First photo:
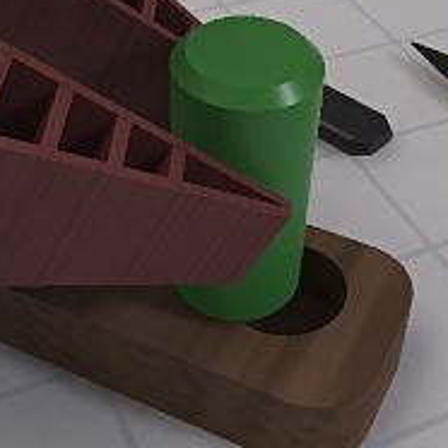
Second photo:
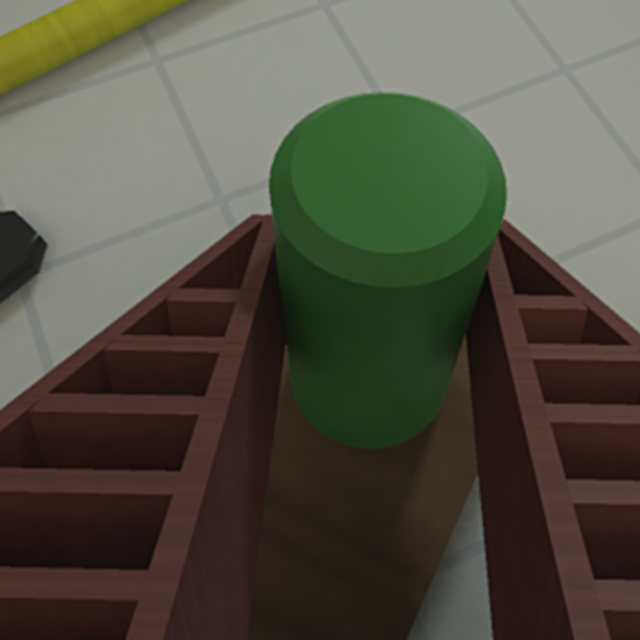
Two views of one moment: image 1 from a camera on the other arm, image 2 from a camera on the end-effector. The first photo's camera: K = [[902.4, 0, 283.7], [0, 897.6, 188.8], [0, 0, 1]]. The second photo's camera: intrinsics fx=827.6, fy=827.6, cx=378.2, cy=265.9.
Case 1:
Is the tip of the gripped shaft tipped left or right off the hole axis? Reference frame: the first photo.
Left
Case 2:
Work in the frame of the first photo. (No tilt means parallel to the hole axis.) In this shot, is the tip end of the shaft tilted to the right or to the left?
It's tilted to the left.
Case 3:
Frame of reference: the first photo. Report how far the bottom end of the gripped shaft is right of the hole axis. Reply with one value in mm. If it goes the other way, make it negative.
-8.1
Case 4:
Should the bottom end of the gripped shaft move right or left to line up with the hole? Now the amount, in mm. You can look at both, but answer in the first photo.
Right, 8.1 mm
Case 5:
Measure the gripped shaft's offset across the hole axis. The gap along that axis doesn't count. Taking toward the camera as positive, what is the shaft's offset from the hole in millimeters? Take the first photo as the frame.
-0.7 mm
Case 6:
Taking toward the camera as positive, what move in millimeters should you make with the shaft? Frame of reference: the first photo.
0.7 mm
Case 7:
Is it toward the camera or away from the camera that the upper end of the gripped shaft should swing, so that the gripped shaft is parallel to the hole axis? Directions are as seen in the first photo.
Away
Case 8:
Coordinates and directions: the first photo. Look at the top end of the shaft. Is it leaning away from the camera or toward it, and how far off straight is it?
Toward the camera, 2.2 degrees
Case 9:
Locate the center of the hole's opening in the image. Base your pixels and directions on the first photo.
(284,286)
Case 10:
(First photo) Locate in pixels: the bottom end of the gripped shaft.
(236,279)
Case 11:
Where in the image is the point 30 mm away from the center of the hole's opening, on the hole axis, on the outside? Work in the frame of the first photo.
(293,146)
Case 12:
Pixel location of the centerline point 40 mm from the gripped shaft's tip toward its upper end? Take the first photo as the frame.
(246,87)
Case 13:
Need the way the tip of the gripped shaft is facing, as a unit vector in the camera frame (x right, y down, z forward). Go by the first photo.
[-0.07, 0.72, 0.69]
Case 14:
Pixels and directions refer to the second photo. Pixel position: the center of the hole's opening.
(375,324)
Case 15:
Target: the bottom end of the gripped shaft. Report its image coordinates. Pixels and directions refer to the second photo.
(368,377)
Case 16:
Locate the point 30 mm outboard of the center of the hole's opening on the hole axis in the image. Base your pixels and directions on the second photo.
(377,207)
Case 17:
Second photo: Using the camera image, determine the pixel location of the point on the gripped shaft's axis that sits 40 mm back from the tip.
(385,209)
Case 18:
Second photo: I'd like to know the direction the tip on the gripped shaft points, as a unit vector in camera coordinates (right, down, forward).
[-0.05, 0.50, 0.86]
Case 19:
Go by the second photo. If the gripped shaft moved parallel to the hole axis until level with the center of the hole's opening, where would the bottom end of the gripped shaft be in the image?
(368,379)
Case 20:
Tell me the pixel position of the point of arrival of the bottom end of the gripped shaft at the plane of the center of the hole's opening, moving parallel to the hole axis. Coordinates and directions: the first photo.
(236,282)
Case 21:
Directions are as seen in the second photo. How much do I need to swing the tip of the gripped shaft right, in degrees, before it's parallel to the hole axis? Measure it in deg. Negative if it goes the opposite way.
2.2
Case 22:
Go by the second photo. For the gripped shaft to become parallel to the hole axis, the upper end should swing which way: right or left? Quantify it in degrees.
Left, 2.2°
